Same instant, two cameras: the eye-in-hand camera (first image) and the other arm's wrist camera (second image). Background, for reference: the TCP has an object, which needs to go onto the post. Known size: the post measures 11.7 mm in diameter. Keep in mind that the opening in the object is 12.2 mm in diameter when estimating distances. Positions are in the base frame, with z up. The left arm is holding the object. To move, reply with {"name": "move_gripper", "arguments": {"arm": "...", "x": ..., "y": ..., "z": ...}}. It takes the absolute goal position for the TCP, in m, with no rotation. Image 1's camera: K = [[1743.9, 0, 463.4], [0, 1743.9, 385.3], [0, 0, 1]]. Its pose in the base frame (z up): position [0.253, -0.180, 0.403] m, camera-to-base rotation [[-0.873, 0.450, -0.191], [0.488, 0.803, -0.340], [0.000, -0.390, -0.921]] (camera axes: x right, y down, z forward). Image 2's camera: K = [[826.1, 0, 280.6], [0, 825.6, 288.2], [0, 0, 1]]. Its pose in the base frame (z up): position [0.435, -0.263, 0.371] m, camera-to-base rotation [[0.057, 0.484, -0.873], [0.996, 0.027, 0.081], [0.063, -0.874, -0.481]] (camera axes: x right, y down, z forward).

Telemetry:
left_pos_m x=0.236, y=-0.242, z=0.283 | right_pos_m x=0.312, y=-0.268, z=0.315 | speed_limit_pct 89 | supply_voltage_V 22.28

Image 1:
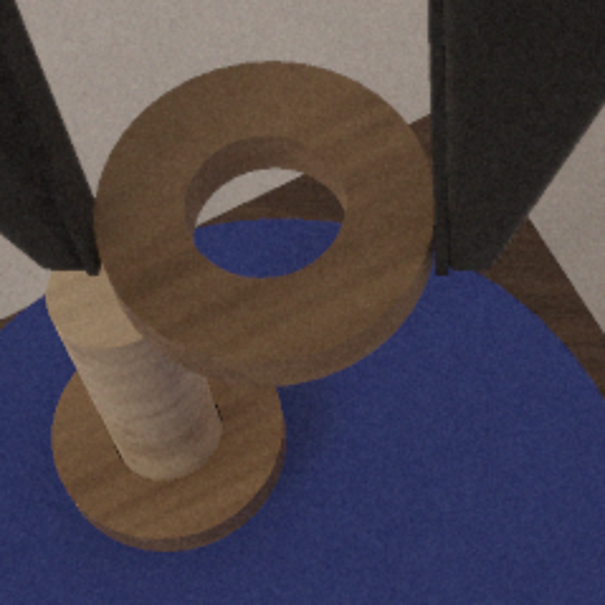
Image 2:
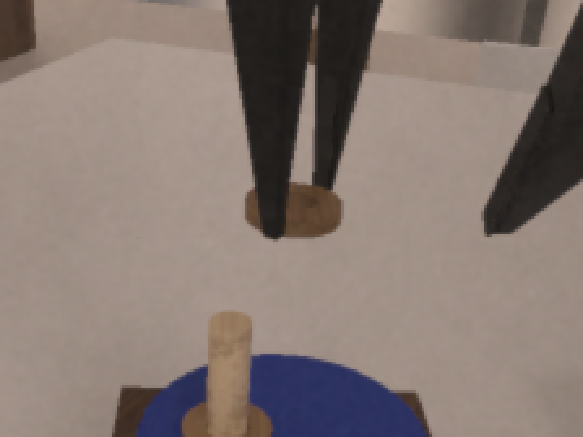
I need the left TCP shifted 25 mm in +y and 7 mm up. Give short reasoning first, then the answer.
Now at x=0.236, y=-0.242, z=0.283
Move by x=0.000, y=0.025, z=0.007
x: 0.236 + 0.000 = 0.236
y: -0.242 + 0.025 = -0.217
z: 0.283 + 0.007 = 0.290
Answer: {"name": "move_gripper", "arguments": {"arm": "left", "x": 0.236, "y": -0.217, "z": 0.290}}
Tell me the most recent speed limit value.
89%
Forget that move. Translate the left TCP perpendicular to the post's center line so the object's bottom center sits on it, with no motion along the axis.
{"name": "move_gripper", "arguments": {"arm": "left", "x": 0.248, "y": -0.258, "z": 0.283}}
